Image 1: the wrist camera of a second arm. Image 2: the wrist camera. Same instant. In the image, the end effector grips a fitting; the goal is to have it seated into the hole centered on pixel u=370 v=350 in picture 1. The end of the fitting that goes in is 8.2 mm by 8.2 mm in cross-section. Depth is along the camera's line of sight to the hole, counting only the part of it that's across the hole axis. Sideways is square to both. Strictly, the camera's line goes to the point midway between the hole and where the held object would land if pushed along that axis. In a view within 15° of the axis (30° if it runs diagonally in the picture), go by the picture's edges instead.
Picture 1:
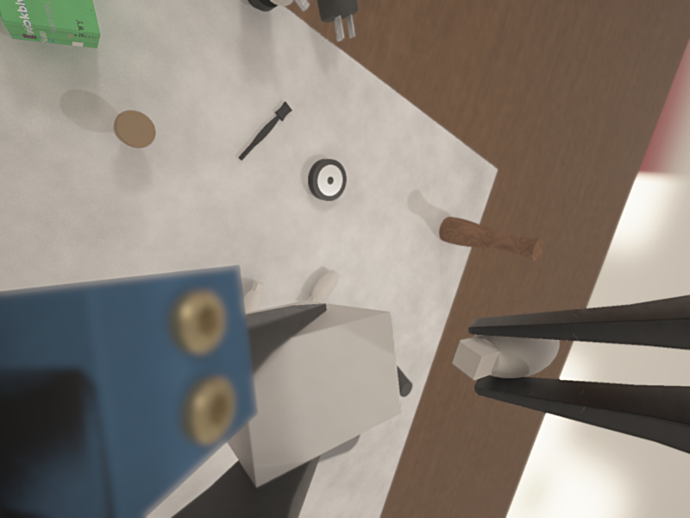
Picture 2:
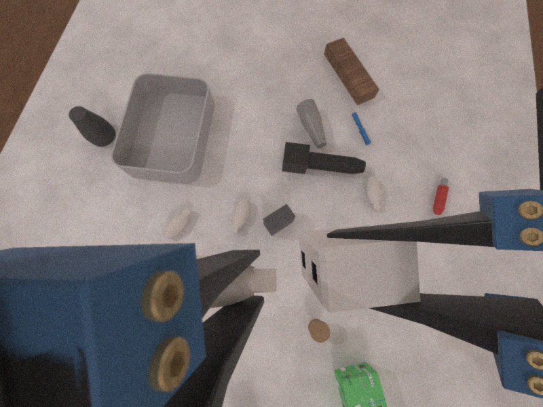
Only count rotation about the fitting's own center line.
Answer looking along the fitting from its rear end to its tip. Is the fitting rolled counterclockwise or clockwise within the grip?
counterclockwise
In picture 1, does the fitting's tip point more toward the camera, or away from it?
toward
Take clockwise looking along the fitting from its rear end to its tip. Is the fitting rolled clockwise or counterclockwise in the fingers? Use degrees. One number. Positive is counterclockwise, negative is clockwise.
24
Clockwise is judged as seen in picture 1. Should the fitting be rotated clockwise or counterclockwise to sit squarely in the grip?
counterclockwise
